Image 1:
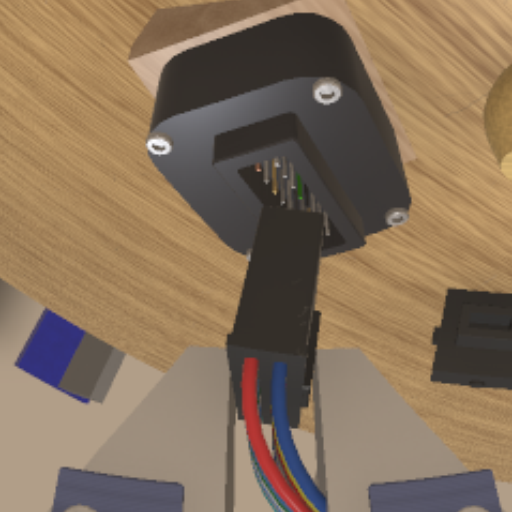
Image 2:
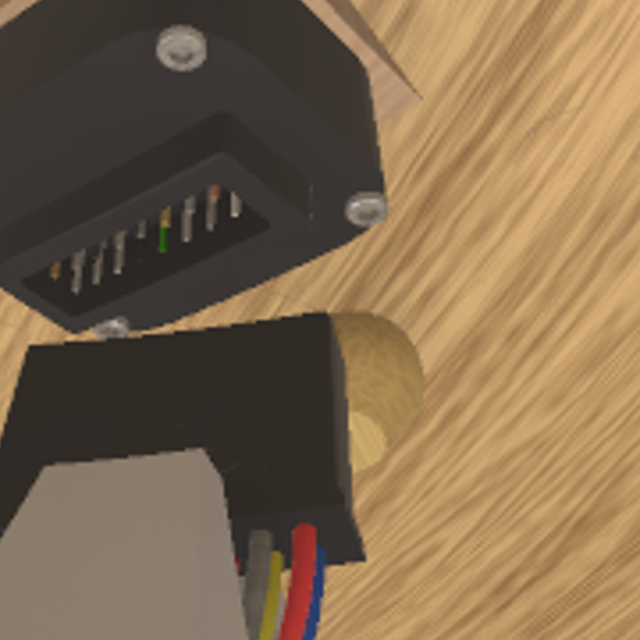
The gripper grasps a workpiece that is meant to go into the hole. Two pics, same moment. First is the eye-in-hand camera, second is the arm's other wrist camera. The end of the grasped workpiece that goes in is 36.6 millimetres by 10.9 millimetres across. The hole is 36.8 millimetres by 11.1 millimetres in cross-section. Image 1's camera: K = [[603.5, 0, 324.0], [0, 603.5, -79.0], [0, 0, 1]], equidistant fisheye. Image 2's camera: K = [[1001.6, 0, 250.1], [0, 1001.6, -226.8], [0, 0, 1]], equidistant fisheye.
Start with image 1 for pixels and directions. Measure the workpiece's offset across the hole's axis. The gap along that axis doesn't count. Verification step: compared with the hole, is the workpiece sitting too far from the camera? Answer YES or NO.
NO
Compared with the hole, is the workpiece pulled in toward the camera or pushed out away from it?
Pulled in
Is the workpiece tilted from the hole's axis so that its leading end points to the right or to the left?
Right
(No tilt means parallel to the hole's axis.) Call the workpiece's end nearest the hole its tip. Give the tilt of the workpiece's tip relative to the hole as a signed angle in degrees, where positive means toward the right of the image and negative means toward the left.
+11°
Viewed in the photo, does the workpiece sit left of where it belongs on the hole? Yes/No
Yes
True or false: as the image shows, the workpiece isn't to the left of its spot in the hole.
False
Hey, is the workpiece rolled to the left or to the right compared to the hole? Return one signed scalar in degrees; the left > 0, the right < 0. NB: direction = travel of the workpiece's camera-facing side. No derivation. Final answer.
-25
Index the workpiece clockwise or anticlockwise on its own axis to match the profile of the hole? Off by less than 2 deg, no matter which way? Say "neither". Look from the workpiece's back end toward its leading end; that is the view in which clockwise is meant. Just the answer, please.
Anticlockwise
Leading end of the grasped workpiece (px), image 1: (291, 263)
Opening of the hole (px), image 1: (295, 210)
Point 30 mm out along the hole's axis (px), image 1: (304, 330)
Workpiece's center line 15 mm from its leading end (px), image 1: (278, 330)
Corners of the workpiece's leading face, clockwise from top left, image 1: (261, 203), (325, 212), (314, 309), (263, 302)
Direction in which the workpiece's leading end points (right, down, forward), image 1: [0.11, -0.42, 0.90]
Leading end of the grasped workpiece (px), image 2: (184, 360)
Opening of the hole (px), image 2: (139, 257)
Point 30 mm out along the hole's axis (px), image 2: (121, 453)
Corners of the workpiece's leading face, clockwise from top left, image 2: (24, 343), (328, 307), (347, 368), (56, 400)
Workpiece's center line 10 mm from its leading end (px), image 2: (176, 423)
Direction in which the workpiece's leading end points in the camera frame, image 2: [0.03, -0.24, 0.97]
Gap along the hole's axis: 18.9 mm
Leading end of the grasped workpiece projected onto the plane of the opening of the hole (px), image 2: (190, 240)
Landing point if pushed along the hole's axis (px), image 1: (286, 189)
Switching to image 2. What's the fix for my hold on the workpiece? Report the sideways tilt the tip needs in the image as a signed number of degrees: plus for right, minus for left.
-3°
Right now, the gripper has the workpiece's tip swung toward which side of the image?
Right
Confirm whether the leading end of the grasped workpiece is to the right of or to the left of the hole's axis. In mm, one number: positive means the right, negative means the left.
6.5
